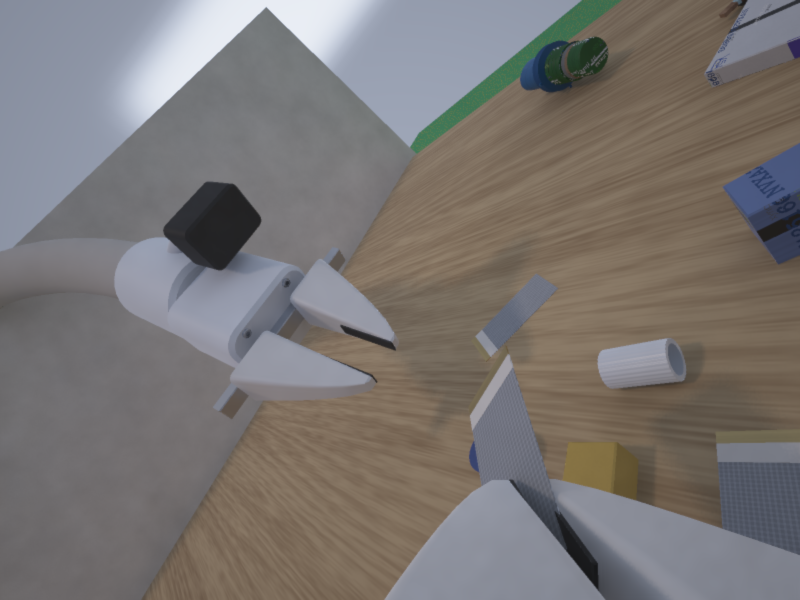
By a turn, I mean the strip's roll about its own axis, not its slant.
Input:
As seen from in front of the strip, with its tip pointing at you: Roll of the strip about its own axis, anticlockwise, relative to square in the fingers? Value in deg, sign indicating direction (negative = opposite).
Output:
21.3
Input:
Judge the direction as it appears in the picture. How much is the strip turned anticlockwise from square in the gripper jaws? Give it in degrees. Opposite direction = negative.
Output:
-21.3
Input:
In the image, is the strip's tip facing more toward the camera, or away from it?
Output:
away
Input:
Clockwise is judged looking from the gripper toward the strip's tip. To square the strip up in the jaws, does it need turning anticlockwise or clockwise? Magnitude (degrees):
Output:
21.3° anticlockwise
